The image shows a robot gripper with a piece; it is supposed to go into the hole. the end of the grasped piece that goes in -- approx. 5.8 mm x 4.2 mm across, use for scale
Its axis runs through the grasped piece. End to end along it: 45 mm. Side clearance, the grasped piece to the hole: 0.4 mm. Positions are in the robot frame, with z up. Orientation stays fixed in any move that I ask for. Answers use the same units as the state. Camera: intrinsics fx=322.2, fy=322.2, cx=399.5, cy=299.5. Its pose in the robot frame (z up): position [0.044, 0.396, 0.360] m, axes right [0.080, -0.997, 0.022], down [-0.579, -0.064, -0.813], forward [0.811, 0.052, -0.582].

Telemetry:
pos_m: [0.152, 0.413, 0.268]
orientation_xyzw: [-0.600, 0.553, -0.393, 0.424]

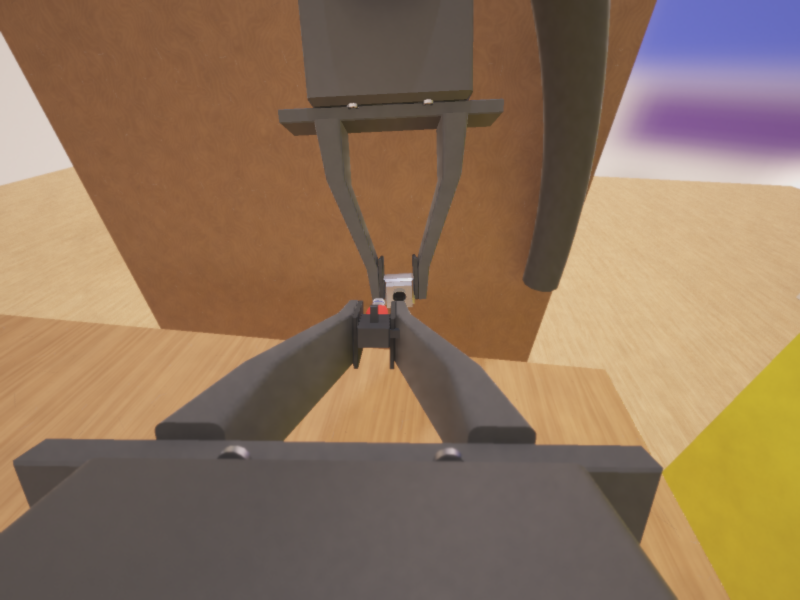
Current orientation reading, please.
[-0.600, 0.553, -0.393, 0.424]

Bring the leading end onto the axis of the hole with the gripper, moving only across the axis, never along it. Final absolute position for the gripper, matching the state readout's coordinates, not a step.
[0.153, 0.403, 0.270]
